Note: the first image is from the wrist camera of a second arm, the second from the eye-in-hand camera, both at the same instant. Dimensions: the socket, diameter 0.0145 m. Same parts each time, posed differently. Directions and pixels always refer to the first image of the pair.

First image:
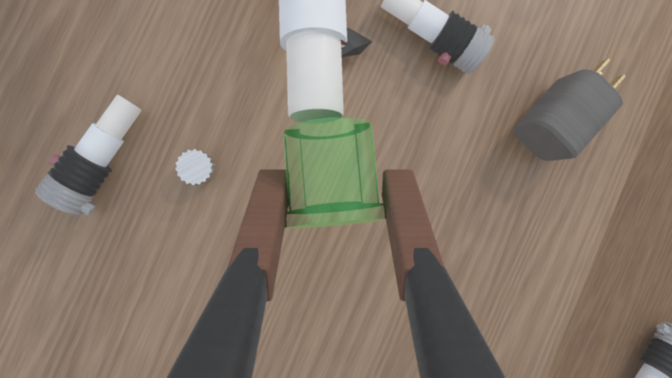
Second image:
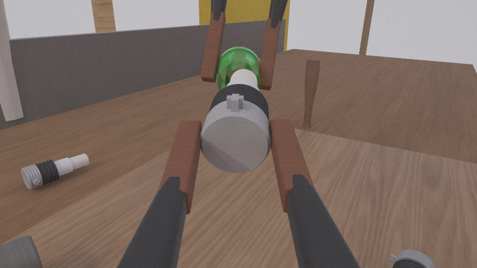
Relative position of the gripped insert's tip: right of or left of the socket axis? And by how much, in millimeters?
2.6 mm left
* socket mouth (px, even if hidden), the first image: (327, 129)
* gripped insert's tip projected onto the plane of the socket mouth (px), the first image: (316, 128)

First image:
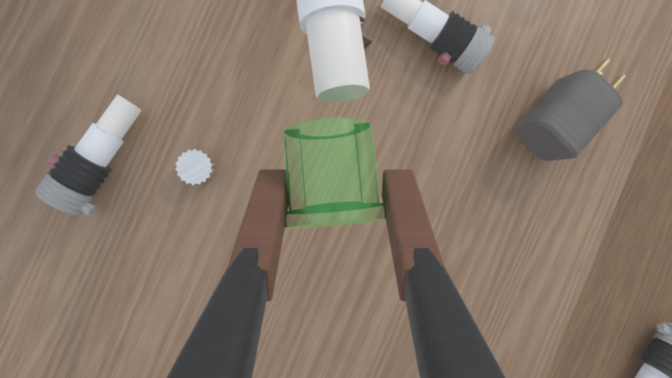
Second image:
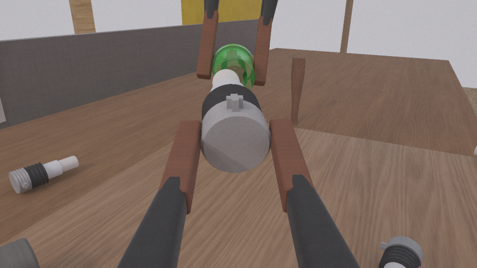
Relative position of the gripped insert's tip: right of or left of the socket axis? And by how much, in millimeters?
4.7 mm right
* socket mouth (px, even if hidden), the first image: (327, 129)
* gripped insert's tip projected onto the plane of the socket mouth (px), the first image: (346, 127)

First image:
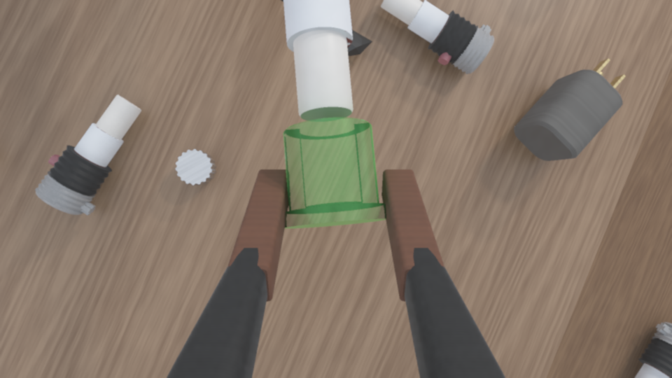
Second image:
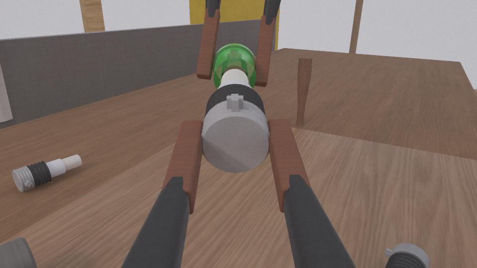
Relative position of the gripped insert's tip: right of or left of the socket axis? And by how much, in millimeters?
0.0 mm
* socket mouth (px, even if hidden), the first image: (327, 129)
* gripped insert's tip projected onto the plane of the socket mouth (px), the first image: (327, 129)

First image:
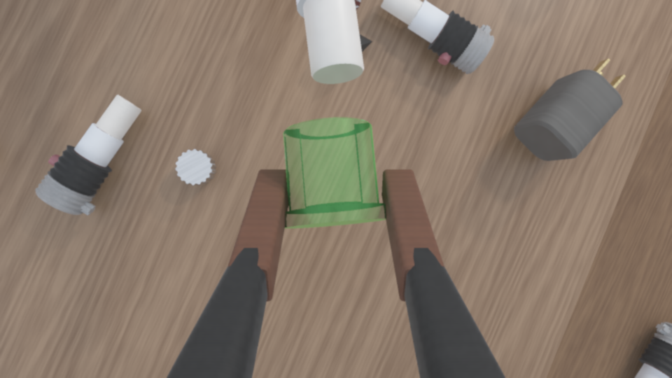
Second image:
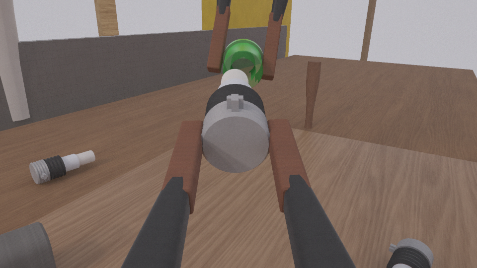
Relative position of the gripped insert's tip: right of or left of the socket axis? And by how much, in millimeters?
3.9 mm right
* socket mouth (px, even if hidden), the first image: (327, 129)
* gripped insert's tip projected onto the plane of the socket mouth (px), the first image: (342, 129)
